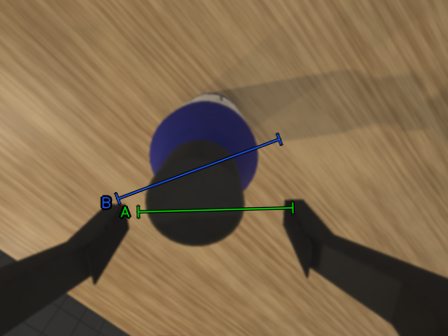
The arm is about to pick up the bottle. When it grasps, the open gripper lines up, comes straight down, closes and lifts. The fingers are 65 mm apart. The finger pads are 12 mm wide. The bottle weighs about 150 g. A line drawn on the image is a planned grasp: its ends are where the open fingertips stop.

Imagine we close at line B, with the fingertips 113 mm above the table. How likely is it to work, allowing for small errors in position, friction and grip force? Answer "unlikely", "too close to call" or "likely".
likely
